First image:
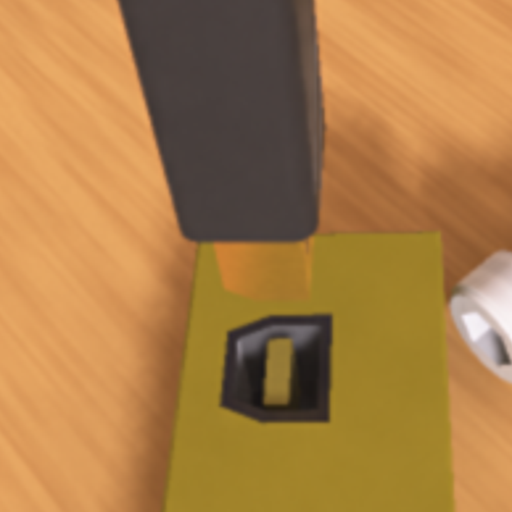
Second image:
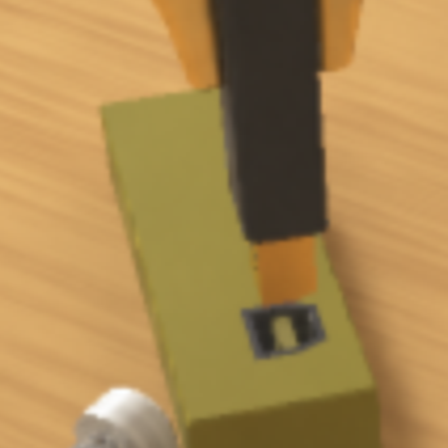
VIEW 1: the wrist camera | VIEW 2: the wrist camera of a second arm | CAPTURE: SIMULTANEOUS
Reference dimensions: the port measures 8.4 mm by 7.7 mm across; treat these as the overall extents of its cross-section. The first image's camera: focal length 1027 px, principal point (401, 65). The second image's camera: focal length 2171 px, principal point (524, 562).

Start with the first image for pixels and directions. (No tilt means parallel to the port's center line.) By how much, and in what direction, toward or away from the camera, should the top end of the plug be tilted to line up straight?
2° toward the camera
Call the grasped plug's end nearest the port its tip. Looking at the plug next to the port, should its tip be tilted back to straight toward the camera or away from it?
Its tip should be tilted back away from the camera.
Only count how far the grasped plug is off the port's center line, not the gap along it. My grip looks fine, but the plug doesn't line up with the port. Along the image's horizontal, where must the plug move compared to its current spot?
To the left of it.
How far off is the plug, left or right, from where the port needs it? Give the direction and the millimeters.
1.1 mm right
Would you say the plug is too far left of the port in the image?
No
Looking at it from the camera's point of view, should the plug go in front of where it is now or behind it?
front
